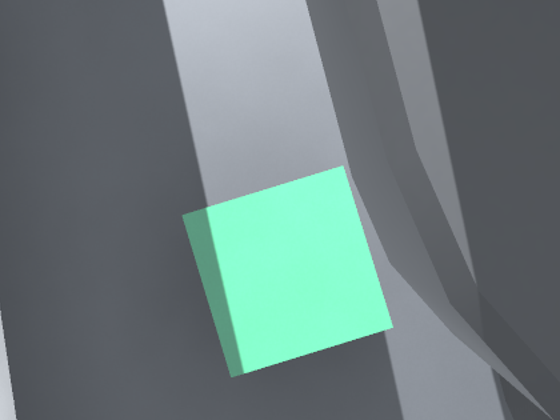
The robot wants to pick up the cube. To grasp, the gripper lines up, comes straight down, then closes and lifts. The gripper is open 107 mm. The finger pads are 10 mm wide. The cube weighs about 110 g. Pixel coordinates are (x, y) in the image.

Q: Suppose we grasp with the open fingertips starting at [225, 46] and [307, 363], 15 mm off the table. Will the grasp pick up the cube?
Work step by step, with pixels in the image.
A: Way in: clear.
The fingers overlap it by 34 mm from their tips.
Width at the pads: 48 mm
Once gripped, the pads press on it head-on.
Weight: about 110 g
Center of mass: [288, 265], 2 mm horizontally from the middle of where it's gripped
The pads can hold that.
Answer: Yes
